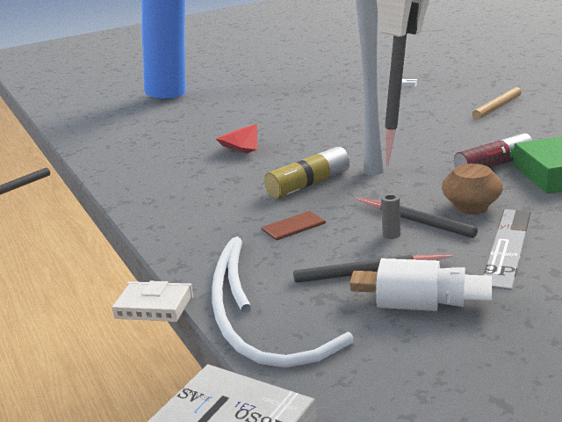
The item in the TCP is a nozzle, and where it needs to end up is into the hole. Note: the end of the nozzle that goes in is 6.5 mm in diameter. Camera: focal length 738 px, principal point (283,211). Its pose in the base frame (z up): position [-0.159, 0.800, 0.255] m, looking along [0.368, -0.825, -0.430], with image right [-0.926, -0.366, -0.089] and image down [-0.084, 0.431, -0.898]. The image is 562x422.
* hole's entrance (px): (390,197)
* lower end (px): (387,165)
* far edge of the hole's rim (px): (390,194)
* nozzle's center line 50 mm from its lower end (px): (394,88)
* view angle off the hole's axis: 65.1°
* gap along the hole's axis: 22.1 mm
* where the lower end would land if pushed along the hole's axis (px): (388,197)

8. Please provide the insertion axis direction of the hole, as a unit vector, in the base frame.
[0.00, 0.00, -1.00]

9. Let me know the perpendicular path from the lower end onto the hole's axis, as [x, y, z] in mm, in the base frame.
[-1.5, 0.0, 0.0]

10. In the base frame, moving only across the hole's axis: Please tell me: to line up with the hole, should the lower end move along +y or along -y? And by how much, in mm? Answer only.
0.0 mm

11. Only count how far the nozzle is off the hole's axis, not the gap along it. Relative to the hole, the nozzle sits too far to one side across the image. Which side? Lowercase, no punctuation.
left

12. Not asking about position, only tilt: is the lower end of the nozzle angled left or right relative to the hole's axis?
left

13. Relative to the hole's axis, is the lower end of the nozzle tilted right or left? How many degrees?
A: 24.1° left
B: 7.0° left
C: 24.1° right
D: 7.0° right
B
